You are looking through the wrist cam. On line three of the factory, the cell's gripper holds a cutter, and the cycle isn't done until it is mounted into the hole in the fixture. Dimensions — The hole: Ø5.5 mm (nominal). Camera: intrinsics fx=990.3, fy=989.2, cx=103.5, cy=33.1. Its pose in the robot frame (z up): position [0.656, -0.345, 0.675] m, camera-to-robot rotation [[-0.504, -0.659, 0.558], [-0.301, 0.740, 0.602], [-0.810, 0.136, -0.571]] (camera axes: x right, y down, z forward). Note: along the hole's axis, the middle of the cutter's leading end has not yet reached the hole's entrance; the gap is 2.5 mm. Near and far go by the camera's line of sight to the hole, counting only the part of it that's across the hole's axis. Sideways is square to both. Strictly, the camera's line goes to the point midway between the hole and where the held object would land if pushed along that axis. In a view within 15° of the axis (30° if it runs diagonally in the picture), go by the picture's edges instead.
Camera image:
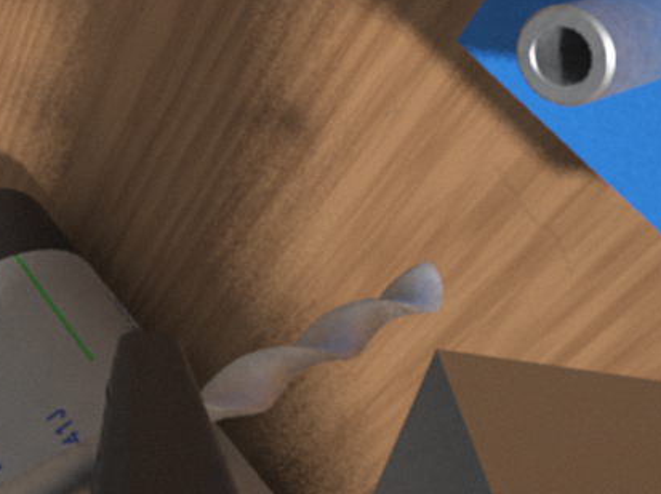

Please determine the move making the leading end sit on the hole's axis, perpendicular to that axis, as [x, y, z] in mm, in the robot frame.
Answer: [5.0, -26.7, 0.0]

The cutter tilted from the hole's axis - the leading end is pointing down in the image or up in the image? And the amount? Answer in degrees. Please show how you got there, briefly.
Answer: Leading end at (433, 284)
30 mm back along its center line: (215, 404)
If it were straight, that would be at (212, 383)
The difference has a component of 21.4 px down in the image
At about 12.58 px/mm, that's 21.4 / 12.58 = 1.7 mm
Its rear end leans asin(1.7 / 30) = 3° that way, so its leading end points up in the image
=> up, 3°

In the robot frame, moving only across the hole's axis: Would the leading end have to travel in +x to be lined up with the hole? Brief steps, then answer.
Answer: Move down in the image ≈ -15.5 mm, along [-0.91, 0.41, 0.00]
Move away from the camera ≈ -22.4 mm, along [0.41, 0.91, 0.00]
x: -15.5 × -0.91 + -22.4 × 0.41 = 4.9 mm
=> yes

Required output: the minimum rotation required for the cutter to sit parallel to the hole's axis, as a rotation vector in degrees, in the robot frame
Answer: [3, 2, 0]

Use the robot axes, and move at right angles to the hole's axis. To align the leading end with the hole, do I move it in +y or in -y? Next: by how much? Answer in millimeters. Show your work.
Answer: Move down in the image ≈ -15.5 mm, along [-0.91, 0.41, 0.00]
Move away from the camera ≈ -22.4 mm, along [0.41, 0.91, 0.00]
y: -15.5 × 0.41 + -22.4 × 0.91 = -26.7 mm
=> -y, 26.7 mm

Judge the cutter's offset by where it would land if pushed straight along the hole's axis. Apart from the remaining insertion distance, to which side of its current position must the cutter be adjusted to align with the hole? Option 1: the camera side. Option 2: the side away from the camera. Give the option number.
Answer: 1

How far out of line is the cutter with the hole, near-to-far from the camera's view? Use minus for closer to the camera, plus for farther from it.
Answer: +22.4 mm

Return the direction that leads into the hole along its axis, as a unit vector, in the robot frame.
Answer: [0.00, 0.00, -1.00]
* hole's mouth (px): (561, 56)
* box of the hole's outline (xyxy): [532, 26, 590, 86]
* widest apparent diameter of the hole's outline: 62 px
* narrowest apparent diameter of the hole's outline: 56 px
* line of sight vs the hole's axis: 31°
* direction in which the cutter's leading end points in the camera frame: [0.80, -0.20, 0.57]
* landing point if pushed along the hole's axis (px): (448, 277)
